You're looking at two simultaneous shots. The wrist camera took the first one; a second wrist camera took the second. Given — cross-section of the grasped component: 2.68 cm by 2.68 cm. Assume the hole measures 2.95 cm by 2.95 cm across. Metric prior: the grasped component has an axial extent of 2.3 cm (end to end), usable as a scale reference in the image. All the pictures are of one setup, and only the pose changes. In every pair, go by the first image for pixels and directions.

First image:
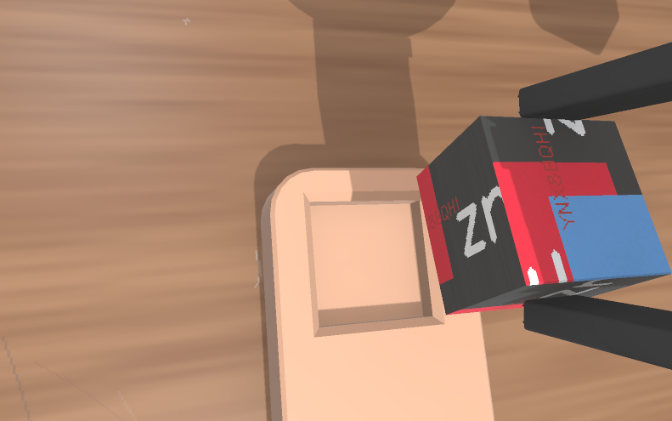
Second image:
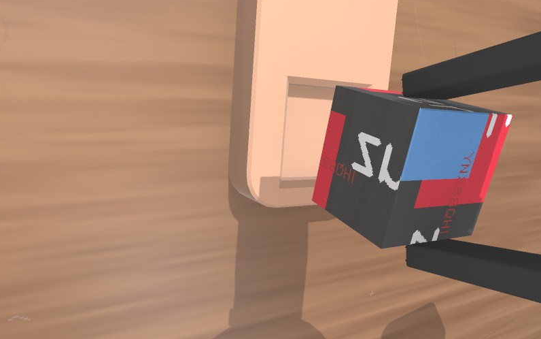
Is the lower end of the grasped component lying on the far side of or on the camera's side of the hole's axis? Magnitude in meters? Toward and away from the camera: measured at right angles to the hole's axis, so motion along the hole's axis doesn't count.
0.0117 m to the far side
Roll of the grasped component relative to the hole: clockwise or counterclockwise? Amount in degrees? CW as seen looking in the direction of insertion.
0°
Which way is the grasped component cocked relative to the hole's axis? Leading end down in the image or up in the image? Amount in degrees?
10° down
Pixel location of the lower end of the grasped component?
[491, 240]
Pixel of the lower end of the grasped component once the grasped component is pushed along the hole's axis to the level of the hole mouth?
[419, 256]
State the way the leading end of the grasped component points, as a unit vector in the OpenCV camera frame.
[-0.27, 0.37, 0.89]

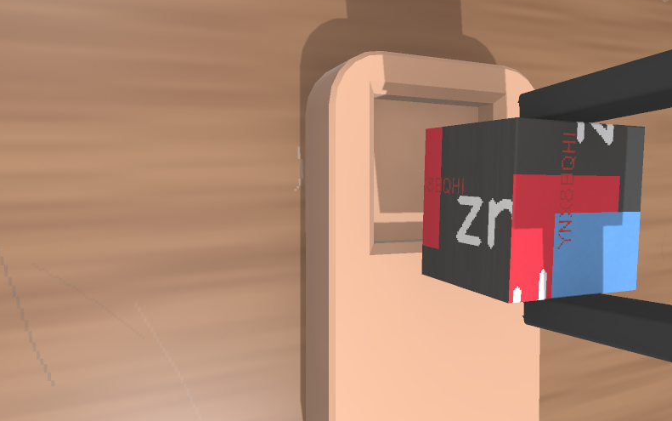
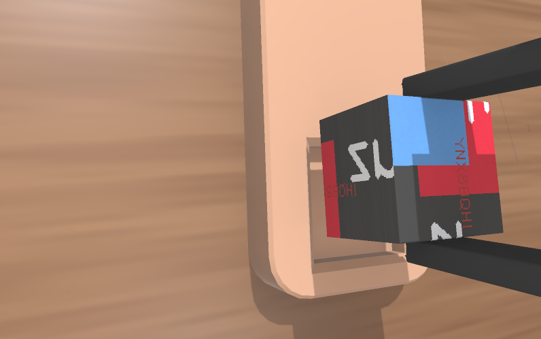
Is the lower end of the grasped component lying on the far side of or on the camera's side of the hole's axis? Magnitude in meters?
0.0038 m to the far side
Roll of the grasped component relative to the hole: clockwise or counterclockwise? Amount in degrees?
0°
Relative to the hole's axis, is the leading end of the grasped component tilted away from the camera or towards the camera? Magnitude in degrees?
0°
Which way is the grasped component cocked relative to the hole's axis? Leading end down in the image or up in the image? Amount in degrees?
2° up
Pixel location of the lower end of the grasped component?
[481, 201]
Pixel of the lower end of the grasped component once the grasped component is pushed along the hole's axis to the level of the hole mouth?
[457, 201]
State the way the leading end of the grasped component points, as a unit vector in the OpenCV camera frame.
[-0.38, -0.06, 0.92]
